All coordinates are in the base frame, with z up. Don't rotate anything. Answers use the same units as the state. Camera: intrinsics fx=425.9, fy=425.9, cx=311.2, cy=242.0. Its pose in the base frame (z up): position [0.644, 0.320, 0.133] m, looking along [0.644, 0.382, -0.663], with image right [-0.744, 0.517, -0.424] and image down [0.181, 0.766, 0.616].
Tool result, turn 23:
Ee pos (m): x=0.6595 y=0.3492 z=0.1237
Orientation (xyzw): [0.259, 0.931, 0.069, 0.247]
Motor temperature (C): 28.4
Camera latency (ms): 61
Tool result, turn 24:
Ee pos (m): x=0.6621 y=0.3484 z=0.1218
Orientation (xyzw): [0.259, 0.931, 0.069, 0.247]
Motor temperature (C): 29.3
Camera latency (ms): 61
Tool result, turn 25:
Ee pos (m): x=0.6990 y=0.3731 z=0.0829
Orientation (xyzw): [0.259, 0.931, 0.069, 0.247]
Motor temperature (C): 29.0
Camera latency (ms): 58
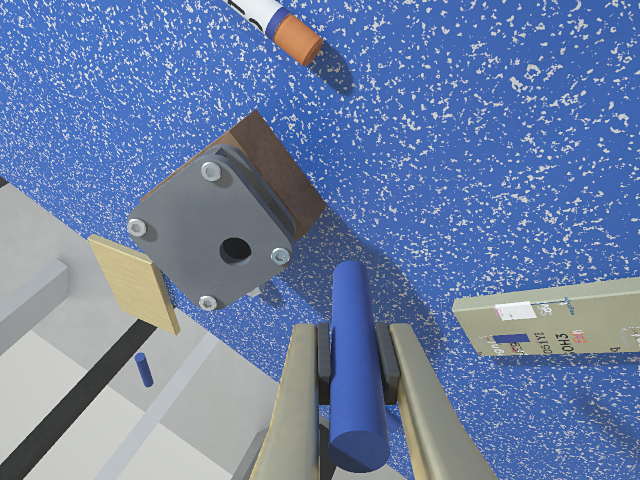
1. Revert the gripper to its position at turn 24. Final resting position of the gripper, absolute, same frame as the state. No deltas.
x=0.6621 y=0.3484 z=0.1218
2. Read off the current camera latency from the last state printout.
58 ms
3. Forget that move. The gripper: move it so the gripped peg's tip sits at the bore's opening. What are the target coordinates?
x=0.7483 y=0.3635 z=0.0714
